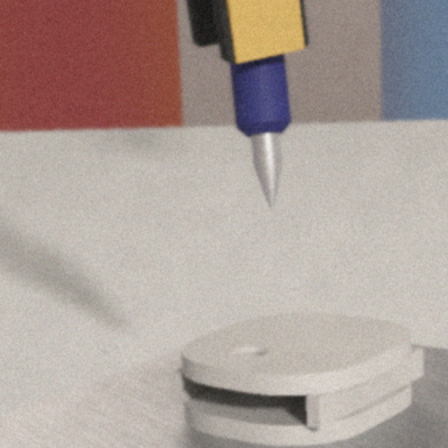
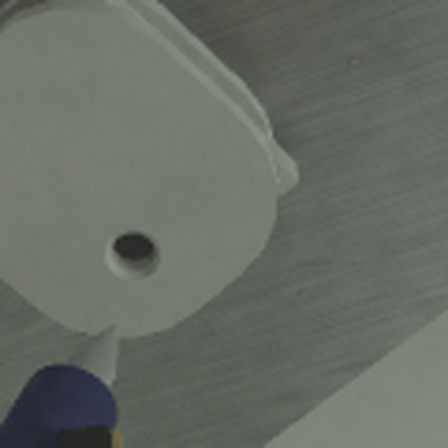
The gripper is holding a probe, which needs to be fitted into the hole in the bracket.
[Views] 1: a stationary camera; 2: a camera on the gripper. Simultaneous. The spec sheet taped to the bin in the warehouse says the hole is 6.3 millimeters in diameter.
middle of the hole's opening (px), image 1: [249, 351]
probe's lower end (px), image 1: [272, 208]
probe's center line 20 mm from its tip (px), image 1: [262, 111]
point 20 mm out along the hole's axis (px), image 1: [246, 258]
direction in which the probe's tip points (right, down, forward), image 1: [0.10, 0.99, 0.04]
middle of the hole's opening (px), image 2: [132, 255]
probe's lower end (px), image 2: [114, 327]
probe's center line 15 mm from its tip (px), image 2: [76, 394]
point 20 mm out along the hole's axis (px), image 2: [124, 326]
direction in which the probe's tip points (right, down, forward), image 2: [0.36, -0.53, 0.77]
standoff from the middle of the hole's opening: 30.1 mm
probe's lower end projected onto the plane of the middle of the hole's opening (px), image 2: [127, 218]
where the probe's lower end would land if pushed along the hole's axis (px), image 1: [276, 348]

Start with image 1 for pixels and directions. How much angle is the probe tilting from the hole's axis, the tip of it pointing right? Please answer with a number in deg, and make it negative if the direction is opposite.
4

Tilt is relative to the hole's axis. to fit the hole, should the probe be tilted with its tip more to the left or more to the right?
left

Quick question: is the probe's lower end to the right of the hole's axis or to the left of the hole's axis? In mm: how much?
5.7 mm right

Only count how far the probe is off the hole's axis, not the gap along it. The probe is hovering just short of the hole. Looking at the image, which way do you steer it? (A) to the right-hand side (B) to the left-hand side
B

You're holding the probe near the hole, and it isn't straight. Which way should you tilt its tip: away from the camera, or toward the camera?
away

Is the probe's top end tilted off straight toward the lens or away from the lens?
Away from the lens, 13 degrees.

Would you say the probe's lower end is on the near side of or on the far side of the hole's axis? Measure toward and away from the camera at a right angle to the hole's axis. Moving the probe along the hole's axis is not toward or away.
far side

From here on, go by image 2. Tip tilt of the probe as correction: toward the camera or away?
As correction, the tip should be tilted 3° away from the camera.

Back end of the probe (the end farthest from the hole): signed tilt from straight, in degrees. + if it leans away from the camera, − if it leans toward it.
3°
